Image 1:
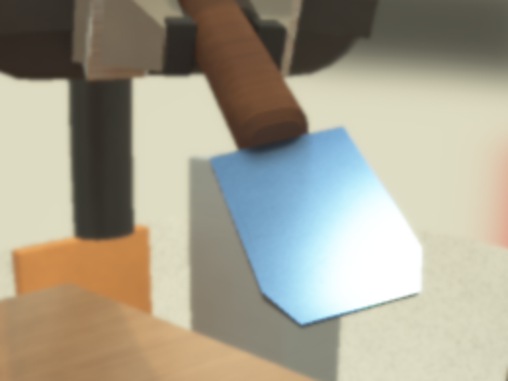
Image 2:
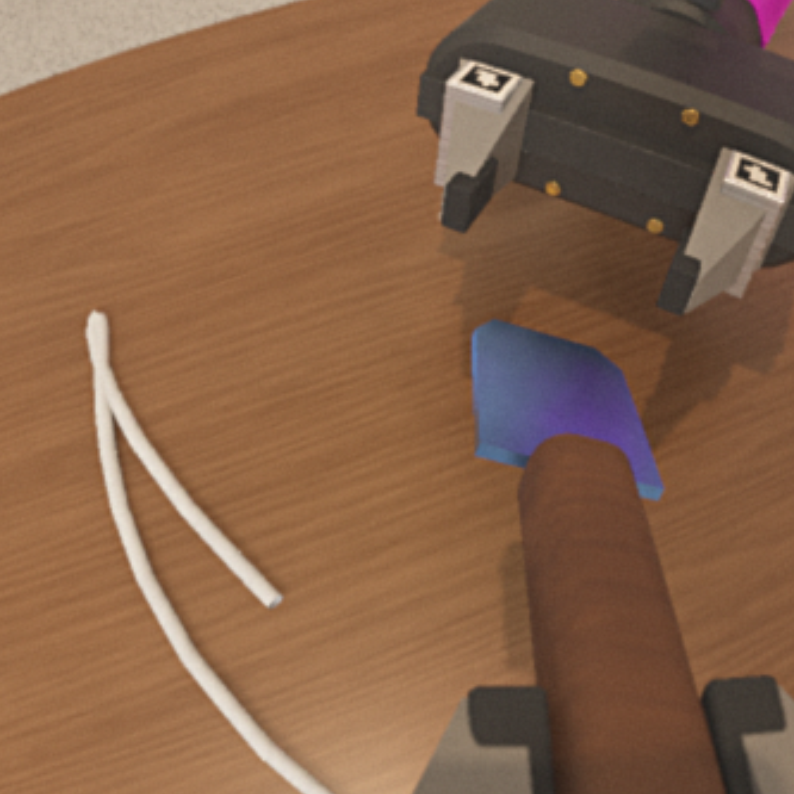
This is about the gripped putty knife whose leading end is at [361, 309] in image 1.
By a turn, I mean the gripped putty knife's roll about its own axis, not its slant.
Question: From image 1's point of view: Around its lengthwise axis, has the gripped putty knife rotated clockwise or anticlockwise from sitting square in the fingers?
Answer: Anticlockwise
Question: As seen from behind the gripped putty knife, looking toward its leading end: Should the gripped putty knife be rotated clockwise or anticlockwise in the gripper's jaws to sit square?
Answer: Anticlockwise
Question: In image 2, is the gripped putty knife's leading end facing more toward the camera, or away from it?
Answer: Away
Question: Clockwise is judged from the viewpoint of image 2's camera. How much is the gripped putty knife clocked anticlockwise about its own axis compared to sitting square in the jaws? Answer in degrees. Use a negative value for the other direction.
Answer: -16
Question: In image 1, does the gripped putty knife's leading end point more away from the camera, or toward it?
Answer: Toward
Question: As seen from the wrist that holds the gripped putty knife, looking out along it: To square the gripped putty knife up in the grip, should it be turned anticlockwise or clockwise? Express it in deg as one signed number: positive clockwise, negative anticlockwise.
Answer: -16
